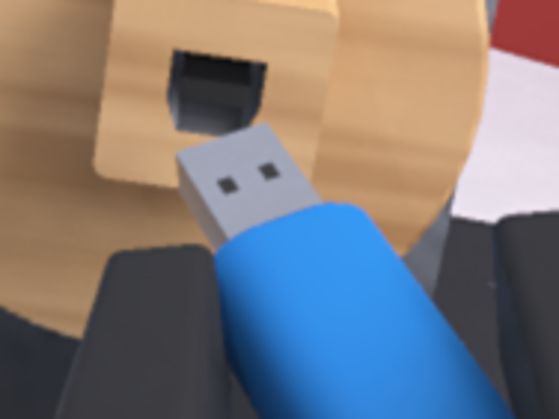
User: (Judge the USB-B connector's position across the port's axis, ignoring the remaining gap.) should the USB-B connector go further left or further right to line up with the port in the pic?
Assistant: further left
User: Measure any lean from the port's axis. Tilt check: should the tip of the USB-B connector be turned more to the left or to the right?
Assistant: right
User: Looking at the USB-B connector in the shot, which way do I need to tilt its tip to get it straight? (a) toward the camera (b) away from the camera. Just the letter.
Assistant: b
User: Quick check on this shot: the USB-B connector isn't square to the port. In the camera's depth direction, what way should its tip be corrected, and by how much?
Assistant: Away from the camera, 13.7°
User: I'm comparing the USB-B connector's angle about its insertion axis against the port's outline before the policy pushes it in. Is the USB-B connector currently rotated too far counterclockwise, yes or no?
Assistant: Yes.
